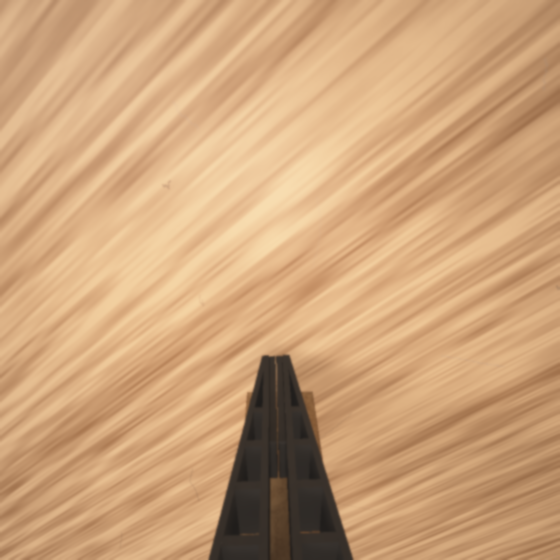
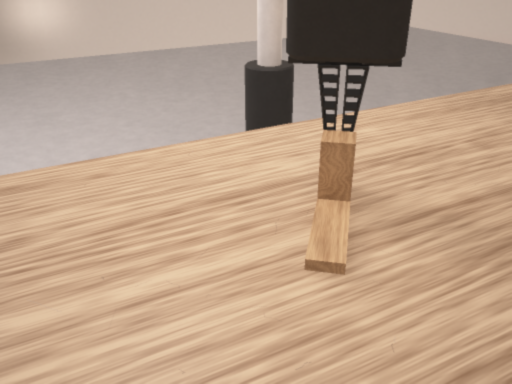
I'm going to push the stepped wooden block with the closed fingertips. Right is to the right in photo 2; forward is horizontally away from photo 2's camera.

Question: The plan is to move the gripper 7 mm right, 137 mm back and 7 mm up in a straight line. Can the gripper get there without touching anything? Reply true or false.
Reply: false
